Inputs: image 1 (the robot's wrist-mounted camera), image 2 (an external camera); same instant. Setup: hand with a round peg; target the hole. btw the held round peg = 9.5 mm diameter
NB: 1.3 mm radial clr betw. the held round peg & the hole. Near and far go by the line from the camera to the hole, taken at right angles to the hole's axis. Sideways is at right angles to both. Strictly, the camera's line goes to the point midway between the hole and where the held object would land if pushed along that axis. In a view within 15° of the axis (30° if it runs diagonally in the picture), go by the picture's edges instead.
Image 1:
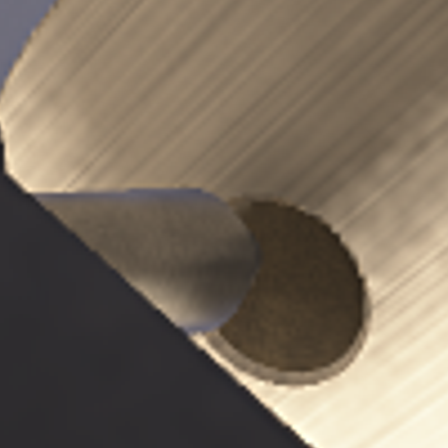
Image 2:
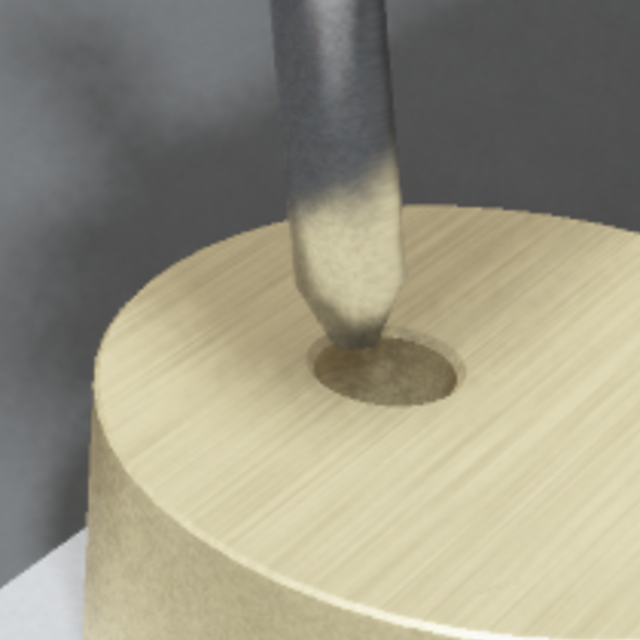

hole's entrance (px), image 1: (272, 291)
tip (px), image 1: (237, 256)
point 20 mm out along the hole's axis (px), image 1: (112, 411)
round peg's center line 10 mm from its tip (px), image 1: (146, 264)
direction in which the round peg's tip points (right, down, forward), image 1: [0.74, -0.04, 0.67]
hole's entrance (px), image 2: (386, 364)
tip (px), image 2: (355, 343)
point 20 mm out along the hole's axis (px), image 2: (409, 148)
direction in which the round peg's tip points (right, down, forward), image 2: [0.09, 0.97, 0.23]
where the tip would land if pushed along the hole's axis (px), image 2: (355, 351)
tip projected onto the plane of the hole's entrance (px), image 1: (242, 252)
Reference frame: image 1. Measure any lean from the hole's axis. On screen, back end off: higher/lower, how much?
Higher, 16°
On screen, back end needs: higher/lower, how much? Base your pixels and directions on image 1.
Lower, 16°
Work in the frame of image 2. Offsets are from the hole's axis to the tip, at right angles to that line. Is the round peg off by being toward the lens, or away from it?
Away from the lens, 1.7 mm.
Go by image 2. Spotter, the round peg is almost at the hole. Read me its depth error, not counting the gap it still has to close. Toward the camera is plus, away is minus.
-1.7 mm
